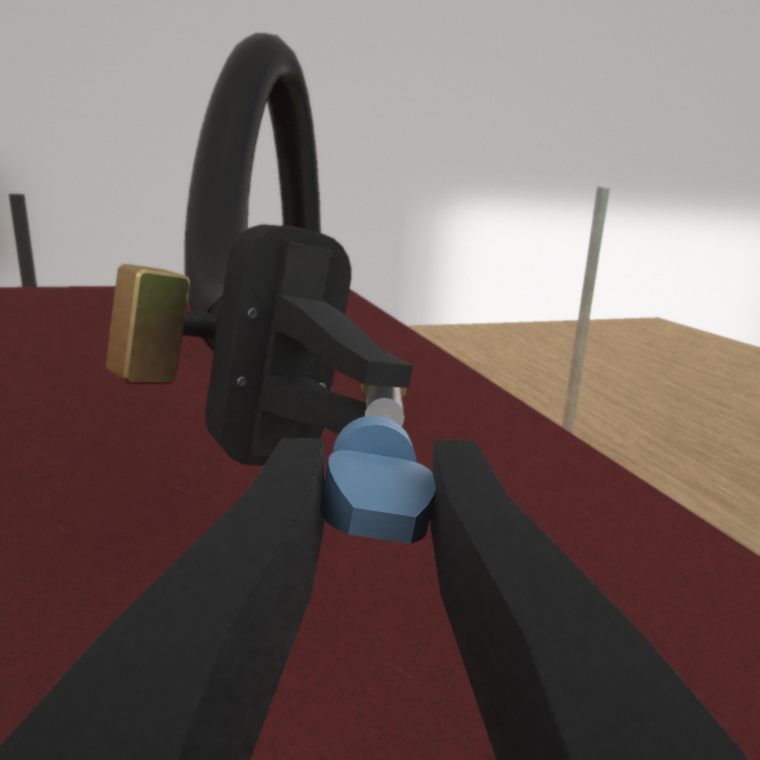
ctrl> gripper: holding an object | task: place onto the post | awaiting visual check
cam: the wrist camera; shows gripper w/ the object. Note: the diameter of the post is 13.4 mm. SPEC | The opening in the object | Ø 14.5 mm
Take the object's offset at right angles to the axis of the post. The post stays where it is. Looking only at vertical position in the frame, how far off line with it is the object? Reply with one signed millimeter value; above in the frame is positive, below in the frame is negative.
+3.9 mm
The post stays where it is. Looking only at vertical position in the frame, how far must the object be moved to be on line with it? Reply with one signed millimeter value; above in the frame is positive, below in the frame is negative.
-3.9 mm
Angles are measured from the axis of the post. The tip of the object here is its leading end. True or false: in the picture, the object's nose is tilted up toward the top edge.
True
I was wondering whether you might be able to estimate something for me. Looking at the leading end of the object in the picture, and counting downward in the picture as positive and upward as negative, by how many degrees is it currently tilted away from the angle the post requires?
-1.8°
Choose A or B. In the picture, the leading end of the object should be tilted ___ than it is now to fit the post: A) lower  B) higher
A
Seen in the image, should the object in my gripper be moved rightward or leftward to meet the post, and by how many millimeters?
Rightward, 3.0 mm
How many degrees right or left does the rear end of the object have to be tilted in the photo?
3.4° left.
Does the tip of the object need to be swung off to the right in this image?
Yes.
